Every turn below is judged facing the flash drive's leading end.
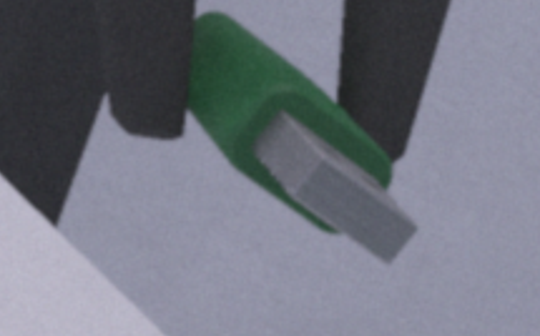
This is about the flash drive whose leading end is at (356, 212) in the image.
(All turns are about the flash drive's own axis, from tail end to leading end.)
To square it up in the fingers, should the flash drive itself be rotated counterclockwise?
yes
